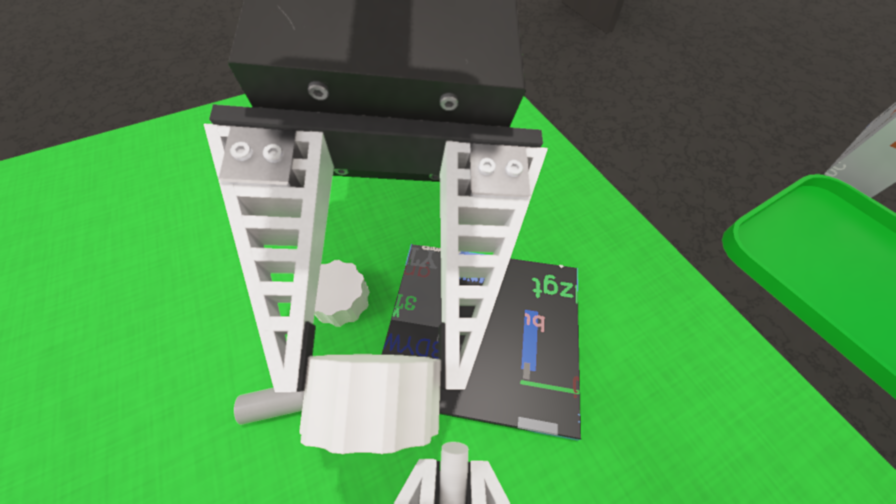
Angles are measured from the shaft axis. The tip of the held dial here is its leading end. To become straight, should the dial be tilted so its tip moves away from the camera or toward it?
It should be tilted so its tip moves away from the camera.

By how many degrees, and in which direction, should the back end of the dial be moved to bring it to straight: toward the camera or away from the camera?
8°, toward the camera

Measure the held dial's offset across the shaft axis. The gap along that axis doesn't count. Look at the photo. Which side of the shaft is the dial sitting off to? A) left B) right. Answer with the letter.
A

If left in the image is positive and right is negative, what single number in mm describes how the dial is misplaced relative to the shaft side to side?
+21.2 mm

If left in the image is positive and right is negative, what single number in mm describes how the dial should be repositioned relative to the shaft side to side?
-21.2 mm

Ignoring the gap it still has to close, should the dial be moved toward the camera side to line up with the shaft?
No

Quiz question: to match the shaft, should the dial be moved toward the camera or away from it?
Away from it
